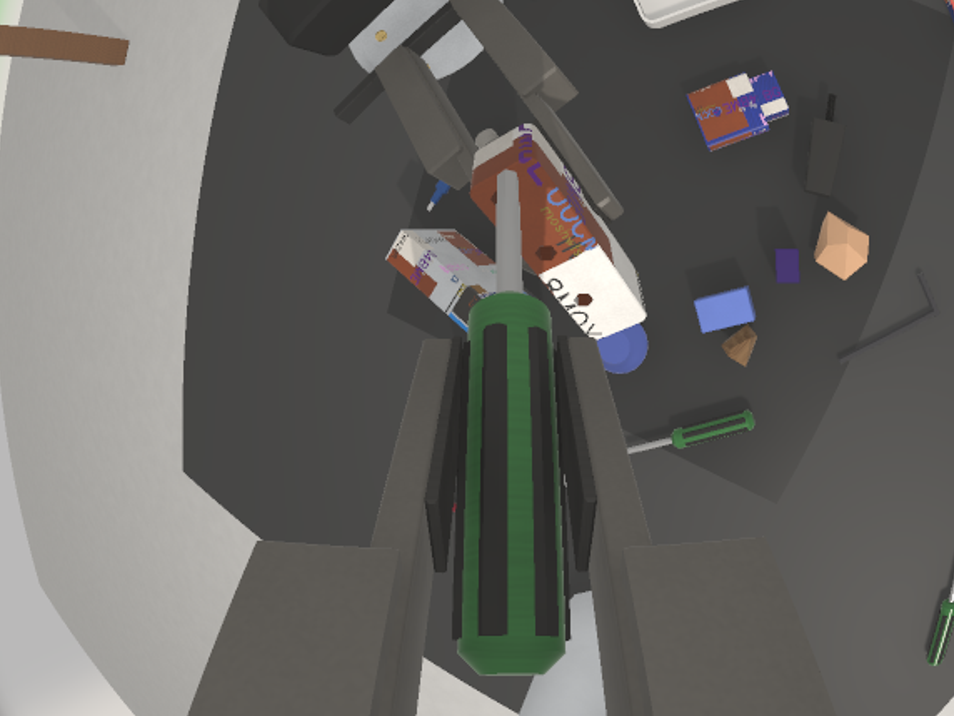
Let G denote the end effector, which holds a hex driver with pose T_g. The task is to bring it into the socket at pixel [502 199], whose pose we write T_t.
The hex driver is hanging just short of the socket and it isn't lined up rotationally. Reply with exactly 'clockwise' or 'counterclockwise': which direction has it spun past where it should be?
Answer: clockwise

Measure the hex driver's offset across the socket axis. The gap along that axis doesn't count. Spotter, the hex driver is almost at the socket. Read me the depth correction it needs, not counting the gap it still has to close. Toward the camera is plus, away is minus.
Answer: -13 mm

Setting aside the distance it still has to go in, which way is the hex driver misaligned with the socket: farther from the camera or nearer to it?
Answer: Nearer

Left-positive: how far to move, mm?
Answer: 1 mm

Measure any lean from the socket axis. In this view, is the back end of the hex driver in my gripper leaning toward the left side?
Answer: No

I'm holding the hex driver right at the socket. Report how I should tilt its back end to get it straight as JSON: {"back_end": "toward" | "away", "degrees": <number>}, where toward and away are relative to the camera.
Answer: {"back_end": "toward", "degrees": 7}
